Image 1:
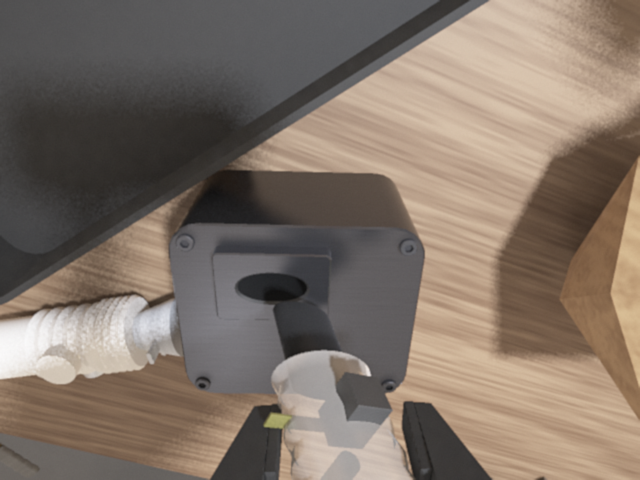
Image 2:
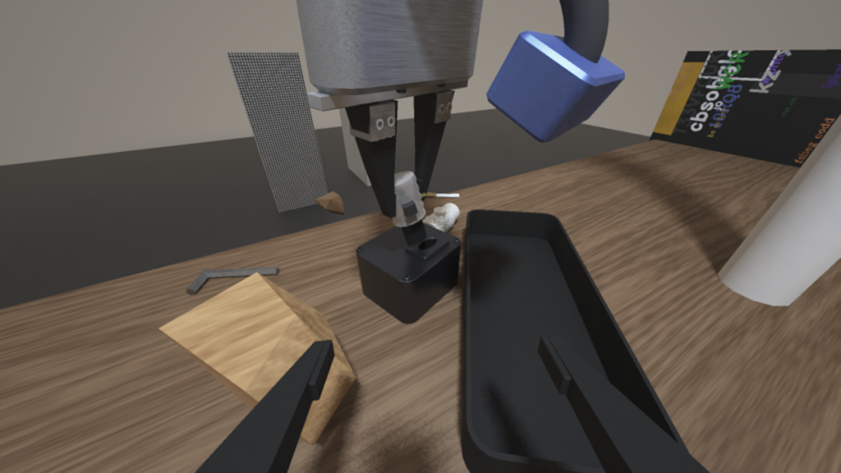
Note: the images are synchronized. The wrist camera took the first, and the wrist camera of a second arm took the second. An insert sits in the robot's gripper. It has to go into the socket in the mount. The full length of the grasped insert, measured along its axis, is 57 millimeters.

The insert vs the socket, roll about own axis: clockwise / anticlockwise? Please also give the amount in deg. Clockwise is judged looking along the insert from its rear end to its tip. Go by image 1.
Clockwise, 25.7°
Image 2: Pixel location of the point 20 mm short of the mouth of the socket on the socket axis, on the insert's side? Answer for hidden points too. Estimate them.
(427, 222)
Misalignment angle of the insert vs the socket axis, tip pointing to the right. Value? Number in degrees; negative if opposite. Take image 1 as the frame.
-14.3
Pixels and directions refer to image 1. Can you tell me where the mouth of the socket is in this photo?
(272, 289)
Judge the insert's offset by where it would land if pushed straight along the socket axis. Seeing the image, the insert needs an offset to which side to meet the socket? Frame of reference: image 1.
The left
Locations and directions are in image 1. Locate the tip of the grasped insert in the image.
(300, 312)
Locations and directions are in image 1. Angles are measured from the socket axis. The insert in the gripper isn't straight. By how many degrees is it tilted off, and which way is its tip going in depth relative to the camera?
3.7°, tip toward the camera
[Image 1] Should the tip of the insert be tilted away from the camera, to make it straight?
Yes
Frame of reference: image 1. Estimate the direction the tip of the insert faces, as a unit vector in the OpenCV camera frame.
[-0.25, -0.53, 0.81]
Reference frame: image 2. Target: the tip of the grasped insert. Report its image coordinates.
(417, 240)
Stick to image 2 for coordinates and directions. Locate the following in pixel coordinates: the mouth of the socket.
(427, 243)
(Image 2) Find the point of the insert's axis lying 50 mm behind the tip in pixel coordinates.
(399, 187)
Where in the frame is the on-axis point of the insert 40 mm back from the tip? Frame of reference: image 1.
(343, 441)
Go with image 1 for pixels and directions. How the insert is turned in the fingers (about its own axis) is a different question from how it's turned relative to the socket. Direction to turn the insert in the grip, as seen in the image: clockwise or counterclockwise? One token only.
counterclockwise
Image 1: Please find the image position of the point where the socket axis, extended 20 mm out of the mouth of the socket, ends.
(265, 335)
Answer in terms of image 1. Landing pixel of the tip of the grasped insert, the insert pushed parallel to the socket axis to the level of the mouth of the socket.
(301, 301)
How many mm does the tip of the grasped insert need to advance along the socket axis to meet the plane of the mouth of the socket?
5.4 mm
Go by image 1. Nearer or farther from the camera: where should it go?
nearer
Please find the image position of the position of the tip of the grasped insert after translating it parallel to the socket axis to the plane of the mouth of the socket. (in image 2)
(417, 246)
